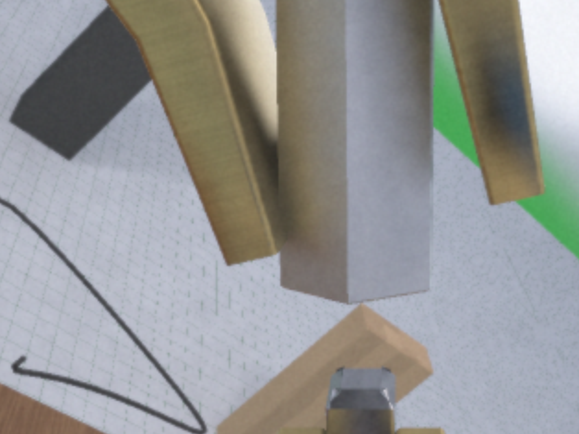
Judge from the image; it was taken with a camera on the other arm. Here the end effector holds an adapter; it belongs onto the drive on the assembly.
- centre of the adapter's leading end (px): [360, 276]
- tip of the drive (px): [361, 378]
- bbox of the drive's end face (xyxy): [331, 364, 389, 392]
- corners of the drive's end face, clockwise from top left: [336, 364], [389, 364], [388, 392], [331, 392]
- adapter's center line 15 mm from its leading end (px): [359, 121]
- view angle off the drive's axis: 61°
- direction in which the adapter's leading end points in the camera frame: [0.00, 0.99, 0.11]
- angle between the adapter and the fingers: 15°
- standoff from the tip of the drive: 9.2 mm
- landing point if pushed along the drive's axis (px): [360, 365]
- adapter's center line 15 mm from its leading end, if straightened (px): [358, 122]
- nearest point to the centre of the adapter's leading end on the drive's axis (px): [360, 286]
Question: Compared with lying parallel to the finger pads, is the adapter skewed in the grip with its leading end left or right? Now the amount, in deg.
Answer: left, 14°
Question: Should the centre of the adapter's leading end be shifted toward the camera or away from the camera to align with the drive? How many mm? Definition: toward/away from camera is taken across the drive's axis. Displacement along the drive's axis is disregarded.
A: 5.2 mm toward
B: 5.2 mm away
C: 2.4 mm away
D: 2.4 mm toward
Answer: D
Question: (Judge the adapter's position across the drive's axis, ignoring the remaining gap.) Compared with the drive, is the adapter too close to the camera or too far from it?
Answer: Too far
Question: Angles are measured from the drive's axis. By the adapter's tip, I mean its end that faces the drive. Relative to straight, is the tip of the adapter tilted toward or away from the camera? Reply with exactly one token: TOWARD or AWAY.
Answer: TOWARD
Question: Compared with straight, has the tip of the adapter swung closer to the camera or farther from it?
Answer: closer
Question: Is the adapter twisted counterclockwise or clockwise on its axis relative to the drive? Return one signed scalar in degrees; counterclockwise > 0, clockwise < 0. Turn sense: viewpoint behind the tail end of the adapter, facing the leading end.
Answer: -4
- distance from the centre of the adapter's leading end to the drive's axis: 2.4 mm
